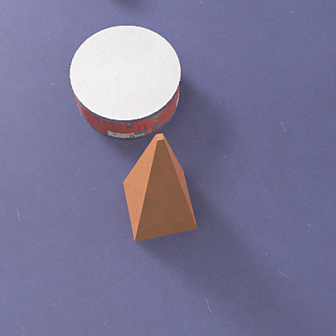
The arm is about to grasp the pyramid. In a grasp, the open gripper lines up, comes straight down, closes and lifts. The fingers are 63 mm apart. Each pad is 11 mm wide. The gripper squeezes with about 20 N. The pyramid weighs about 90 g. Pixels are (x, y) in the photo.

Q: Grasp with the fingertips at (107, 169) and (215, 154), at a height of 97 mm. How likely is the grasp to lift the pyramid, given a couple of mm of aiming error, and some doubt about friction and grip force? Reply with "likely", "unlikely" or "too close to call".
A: likely
